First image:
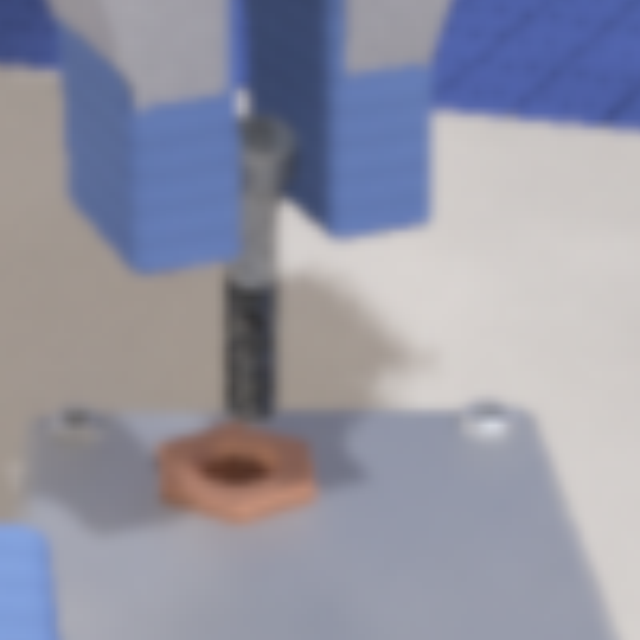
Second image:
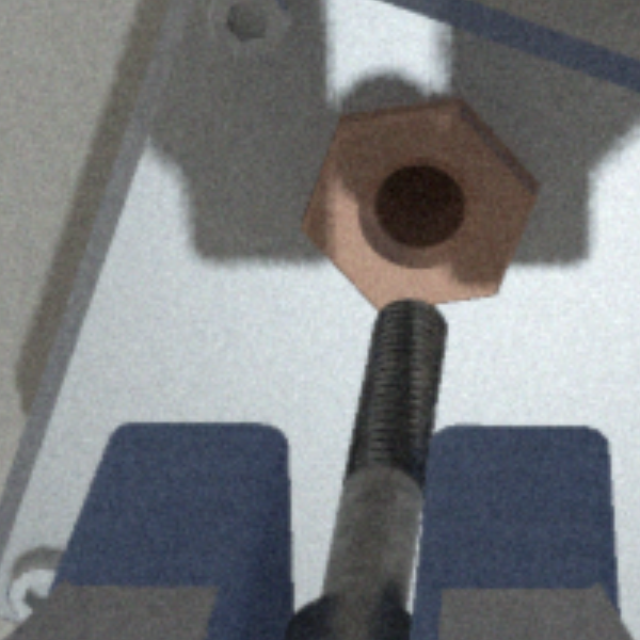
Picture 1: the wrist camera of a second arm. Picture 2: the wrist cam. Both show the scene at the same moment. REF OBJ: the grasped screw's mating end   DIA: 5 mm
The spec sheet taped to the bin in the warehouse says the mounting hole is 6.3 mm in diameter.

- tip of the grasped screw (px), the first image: (250, 408)
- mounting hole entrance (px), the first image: (235, 462)
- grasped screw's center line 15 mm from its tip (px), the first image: (251, 276)
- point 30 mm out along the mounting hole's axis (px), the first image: (226, 169)
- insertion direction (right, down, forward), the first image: [0.07, 0.95, 0.29]
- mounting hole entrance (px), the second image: (419, 213)
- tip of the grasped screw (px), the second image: (411, 326)
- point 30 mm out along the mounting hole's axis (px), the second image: (385, 452)
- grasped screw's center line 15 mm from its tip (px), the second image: (383, 491)
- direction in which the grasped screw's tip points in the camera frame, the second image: [0.05, -0.46, 0.89]
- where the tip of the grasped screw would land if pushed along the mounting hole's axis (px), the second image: (418, 270)
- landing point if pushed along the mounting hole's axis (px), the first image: (252, 484)
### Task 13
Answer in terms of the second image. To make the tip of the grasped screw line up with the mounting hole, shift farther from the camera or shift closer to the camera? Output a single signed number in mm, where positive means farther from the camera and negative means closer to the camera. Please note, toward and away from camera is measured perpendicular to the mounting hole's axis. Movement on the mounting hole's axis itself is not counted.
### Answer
-4.3
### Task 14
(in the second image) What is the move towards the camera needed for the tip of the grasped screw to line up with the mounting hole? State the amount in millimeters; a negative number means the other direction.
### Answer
4.3
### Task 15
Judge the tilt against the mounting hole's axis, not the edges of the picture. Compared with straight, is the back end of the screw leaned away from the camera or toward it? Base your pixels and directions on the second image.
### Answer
Away from the camera
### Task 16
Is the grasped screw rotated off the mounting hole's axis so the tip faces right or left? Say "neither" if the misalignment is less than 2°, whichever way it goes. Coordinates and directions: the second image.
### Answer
neither
